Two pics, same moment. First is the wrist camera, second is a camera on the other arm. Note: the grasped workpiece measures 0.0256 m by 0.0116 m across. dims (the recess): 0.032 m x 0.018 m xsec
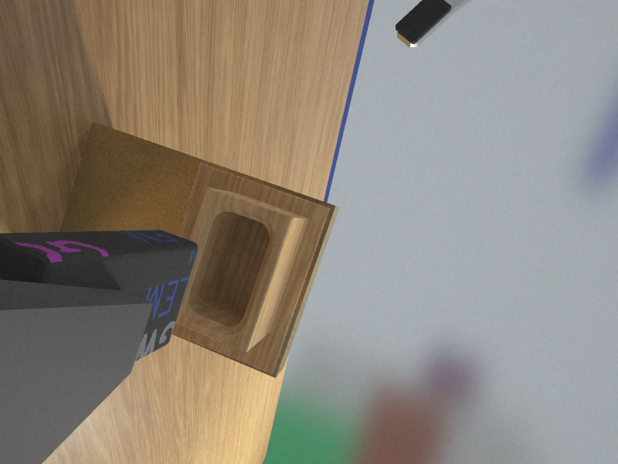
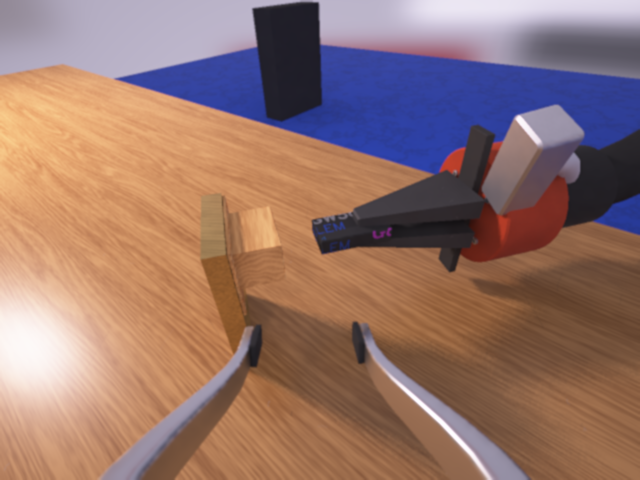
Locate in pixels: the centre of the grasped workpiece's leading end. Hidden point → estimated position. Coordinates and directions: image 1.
(162, 287)
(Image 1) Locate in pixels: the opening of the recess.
(225, 269)
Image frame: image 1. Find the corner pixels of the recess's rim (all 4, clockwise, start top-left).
(215, 206), (272, 227), (236, 332), (181, 309)
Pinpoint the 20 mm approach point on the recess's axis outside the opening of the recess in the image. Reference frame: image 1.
(196, 277)
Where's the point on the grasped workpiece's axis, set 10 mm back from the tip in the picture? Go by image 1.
(139, 293)
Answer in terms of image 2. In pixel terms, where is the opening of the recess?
(278, 241)
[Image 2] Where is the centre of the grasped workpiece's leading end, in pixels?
(316, 236)
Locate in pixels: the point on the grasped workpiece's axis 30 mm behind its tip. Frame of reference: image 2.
(359, 228)
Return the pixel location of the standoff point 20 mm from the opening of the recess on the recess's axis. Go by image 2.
(309, 235)
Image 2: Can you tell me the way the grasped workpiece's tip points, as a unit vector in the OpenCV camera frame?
[-0.97, 0.19, -0.18]
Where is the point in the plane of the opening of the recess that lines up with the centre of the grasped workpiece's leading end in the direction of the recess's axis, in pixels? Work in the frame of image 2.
(278, 244)
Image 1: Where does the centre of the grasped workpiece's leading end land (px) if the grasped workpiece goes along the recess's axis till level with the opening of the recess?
(206, 275)
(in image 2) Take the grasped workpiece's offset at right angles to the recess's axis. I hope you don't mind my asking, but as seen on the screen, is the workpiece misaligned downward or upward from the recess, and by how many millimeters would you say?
Downward, 1.6 mm
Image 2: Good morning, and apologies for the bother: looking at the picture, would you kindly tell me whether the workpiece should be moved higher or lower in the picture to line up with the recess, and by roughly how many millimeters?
Higher, by 1.6 mm
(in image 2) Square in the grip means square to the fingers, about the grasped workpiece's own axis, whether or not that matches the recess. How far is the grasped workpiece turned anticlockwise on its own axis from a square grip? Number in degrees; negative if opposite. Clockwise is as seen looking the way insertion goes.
+1
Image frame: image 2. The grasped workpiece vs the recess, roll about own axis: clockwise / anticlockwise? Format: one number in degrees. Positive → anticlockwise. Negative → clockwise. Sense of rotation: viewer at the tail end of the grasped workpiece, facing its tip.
+1
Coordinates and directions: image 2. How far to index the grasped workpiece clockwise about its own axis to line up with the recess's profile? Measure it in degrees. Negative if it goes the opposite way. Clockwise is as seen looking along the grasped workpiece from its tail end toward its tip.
+1
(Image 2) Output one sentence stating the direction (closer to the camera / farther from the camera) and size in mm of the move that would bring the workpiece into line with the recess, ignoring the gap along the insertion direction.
Move it 6.1 mm closer to the camera.
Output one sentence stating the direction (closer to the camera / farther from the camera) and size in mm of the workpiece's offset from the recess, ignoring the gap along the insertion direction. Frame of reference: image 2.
The workpiece is 6.1 mm farther from the camera.
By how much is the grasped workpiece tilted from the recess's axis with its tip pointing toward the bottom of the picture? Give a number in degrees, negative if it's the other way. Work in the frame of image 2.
0
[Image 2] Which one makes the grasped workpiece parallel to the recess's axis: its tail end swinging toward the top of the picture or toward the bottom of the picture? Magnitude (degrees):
0°
